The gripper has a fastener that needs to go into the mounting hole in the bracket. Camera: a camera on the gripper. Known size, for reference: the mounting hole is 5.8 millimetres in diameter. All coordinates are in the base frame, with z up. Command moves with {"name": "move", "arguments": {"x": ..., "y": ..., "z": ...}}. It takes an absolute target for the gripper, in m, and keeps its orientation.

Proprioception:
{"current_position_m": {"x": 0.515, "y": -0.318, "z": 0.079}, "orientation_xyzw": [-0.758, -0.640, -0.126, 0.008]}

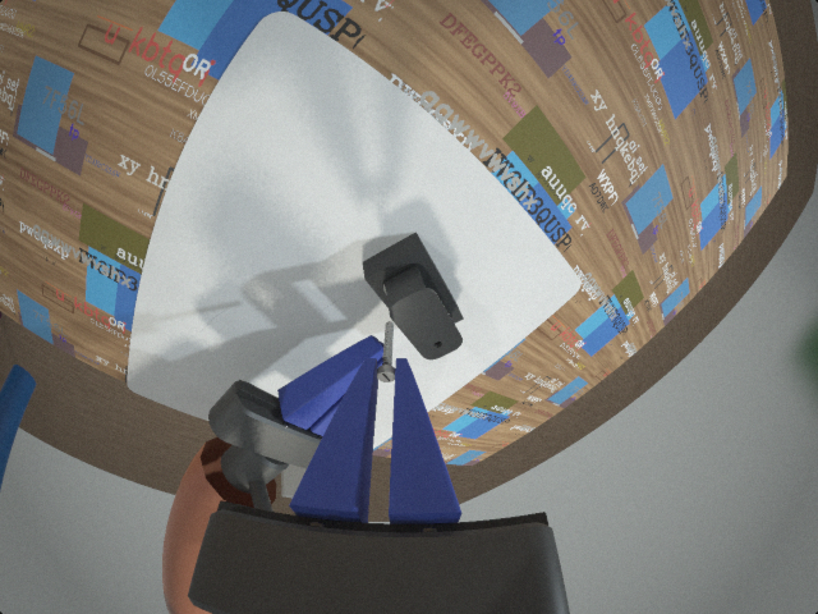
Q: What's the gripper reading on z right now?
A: 0.079
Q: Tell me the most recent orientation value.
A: [-0.758, -0.640, -0.126, 0.008]
